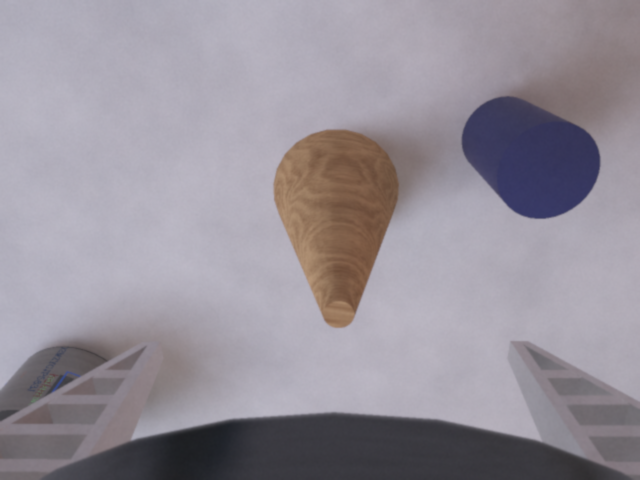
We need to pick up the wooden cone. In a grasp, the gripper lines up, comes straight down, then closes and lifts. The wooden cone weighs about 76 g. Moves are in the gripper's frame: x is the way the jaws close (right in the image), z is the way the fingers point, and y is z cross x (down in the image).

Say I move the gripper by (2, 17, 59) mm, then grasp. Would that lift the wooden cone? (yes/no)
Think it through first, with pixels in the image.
Open fingertips: (228, 283) and (449, 282)
Their height above the table: 90 mm
Way in: clear.
The fingers overlap it by 21 mm from their tips.
Width at the pads: 18 mm
Once gripped, the pads press on it about 15° from head-on.
Weight: about 76 g
Center of mass: (336, 216), 1 mm horizontally from the middle of where it's gripped
The pads can hold that.
Answer: yes
